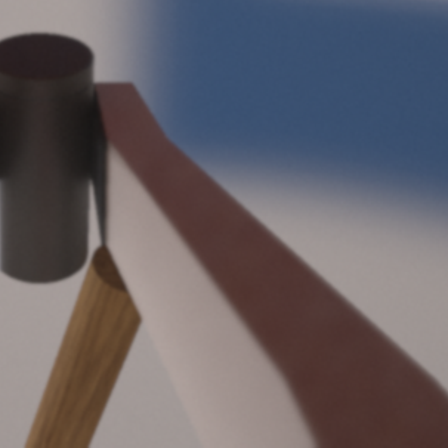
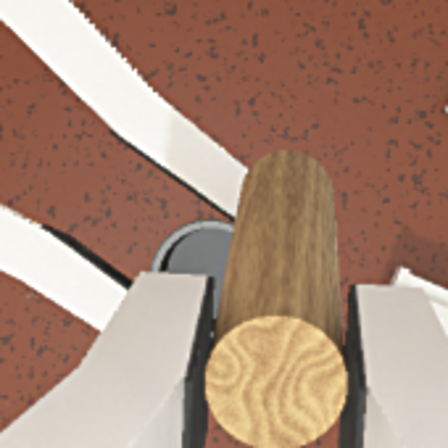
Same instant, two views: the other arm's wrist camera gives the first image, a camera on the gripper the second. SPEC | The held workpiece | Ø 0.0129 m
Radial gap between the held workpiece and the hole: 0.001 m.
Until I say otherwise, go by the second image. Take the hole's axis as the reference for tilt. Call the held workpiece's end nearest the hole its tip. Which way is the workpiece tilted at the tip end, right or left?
Right
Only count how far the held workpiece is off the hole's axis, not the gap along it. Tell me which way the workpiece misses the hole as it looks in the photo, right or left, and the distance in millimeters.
Right, 10.7 millimeters
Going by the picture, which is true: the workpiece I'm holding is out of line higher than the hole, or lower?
higher
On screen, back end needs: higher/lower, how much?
Higher, 14°
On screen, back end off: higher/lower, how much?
Lower, 14°
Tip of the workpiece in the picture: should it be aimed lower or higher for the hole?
lower
